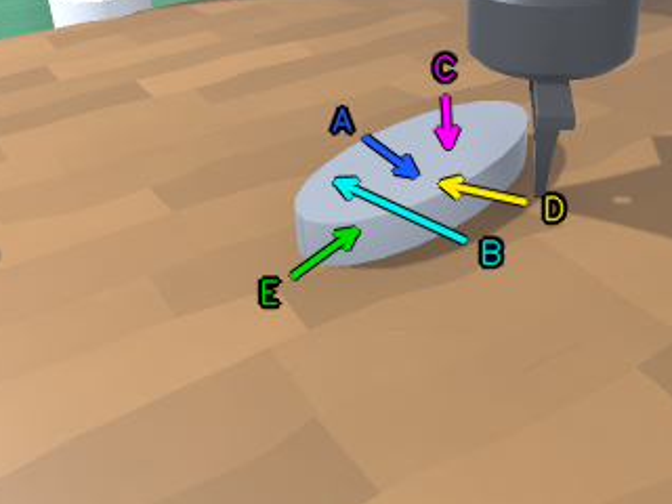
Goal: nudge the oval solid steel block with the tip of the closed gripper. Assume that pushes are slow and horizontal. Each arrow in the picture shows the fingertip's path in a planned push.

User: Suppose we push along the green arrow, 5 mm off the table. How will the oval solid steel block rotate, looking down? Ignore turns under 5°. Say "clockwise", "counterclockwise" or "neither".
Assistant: neither
